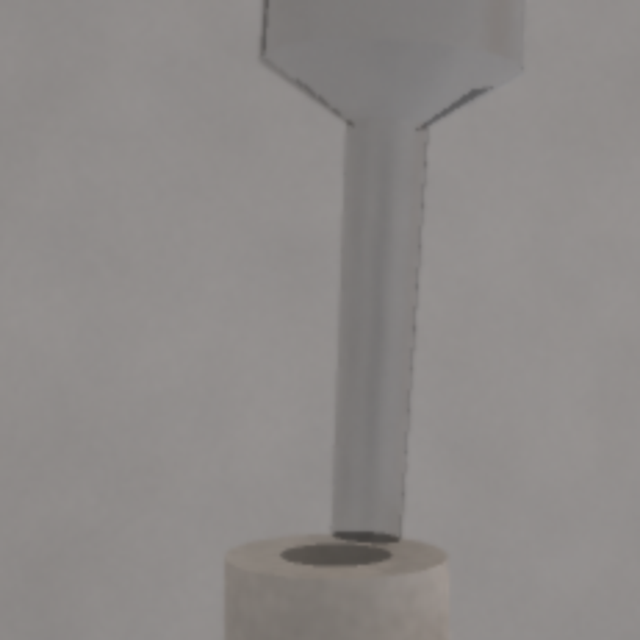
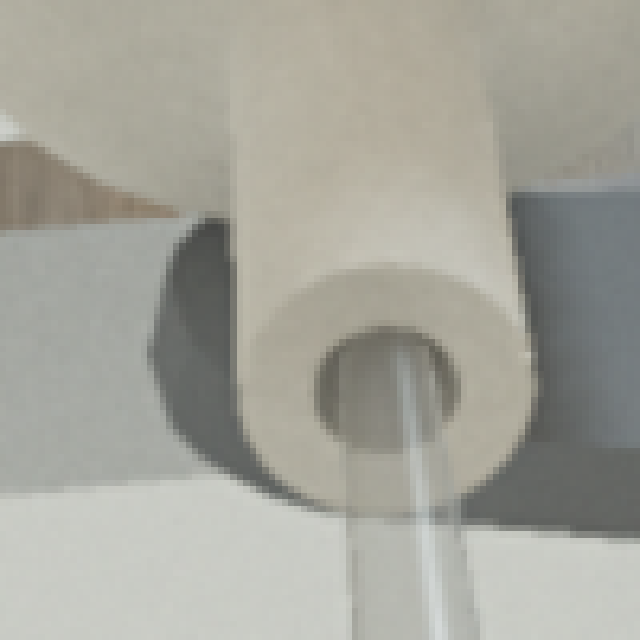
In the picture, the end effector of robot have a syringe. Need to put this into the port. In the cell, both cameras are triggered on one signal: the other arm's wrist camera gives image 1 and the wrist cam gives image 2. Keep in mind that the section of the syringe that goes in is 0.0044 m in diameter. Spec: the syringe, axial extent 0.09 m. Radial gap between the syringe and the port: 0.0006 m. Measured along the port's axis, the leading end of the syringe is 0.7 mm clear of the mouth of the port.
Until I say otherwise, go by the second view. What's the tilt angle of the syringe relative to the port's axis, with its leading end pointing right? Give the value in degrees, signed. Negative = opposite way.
-0.6
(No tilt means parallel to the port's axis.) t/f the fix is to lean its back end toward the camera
false
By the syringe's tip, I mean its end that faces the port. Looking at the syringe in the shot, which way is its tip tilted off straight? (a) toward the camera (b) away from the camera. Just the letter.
b
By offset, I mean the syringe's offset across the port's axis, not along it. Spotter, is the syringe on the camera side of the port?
Yes
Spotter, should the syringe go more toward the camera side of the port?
No
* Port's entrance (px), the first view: [335, 554]
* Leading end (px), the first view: [366, 537]
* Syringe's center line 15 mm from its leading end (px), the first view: [381, 235]
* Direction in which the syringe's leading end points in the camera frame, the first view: [-0.06, 0.99, -0.14]
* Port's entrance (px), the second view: [386, 391]
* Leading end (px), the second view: [385, 366]
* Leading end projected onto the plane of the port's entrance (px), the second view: [383, 353]
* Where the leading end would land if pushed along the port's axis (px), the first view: [366, 552]
